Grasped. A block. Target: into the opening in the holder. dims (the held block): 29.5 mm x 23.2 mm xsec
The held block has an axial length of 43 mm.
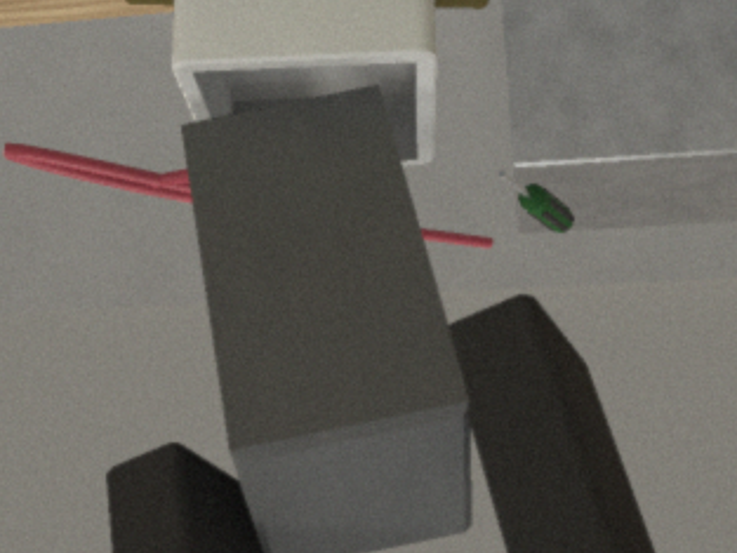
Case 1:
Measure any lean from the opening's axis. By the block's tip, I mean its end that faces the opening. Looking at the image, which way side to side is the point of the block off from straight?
Left
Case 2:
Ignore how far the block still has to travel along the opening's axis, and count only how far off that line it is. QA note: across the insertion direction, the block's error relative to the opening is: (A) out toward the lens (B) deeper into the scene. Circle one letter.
B
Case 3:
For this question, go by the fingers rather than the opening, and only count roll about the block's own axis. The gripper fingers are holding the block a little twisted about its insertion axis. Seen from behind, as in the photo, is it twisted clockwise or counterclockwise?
Clockwise
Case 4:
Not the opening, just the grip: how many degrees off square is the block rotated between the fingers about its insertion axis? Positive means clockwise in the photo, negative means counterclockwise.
22°
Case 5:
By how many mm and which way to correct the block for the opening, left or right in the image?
3 mm right
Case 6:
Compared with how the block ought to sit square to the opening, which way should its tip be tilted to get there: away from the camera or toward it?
Toward it
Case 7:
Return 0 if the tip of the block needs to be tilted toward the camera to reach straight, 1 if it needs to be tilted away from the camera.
0
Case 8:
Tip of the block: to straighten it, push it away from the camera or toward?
Toward
